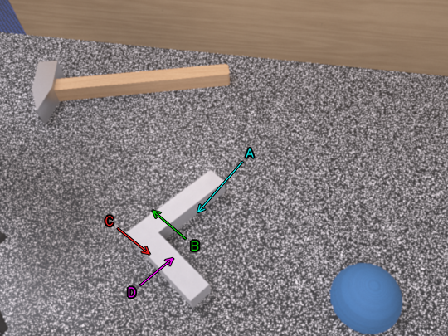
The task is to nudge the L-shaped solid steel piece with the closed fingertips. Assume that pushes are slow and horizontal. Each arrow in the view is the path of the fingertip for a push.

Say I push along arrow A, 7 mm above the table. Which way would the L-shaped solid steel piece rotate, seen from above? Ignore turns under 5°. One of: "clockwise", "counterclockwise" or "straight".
straight
